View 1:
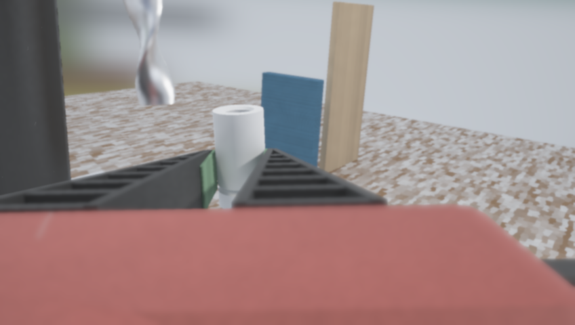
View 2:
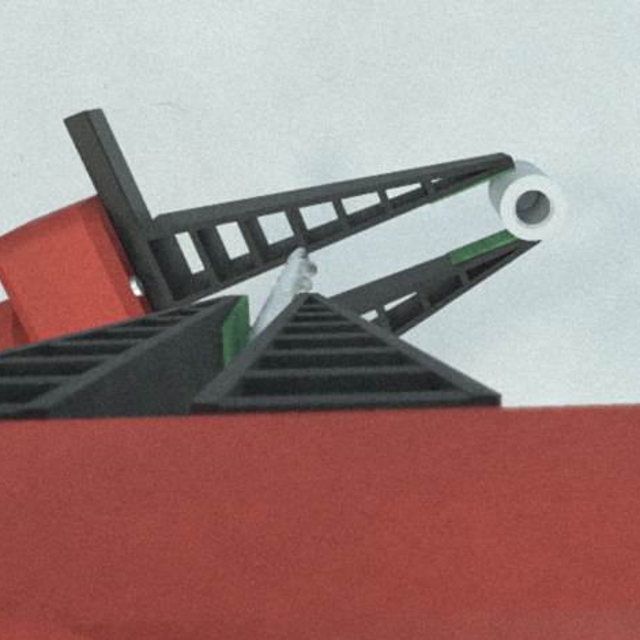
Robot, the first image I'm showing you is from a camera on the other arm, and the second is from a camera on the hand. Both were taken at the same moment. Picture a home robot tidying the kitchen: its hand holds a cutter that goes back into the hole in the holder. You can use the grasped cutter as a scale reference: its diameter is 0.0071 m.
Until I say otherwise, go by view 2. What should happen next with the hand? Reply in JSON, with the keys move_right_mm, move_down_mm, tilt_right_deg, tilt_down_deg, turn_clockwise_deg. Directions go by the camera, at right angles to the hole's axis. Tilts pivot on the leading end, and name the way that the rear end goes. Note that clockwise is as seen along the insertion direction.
{"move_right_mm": 52.9, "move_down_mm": -10.5, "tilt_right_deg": -1, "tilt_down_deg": 3, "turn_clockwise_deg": 0}
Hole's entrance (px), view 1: [237, 109]
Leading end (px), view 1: [157, 103]
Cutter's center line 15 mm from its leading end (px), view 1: [146, 23]
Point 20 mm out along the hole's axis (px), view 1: [234, 42]
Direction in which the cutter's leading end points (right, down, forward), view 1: [0.07, 0.96, 0.26]
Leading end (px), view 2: [303, 262]
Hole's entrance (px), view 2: [533, 208]
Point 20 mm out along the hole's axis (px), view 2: [546, 223]
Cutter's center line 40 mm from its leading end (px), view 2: [288, 298]
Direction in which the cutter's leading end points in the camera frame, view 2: [-0.01, -0.23, 0.97]
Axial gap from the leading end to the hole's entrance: 11.9 mm
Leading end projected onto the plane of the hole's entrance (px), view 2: [308, 251]
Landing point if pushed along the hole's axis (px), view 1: [163, 162]
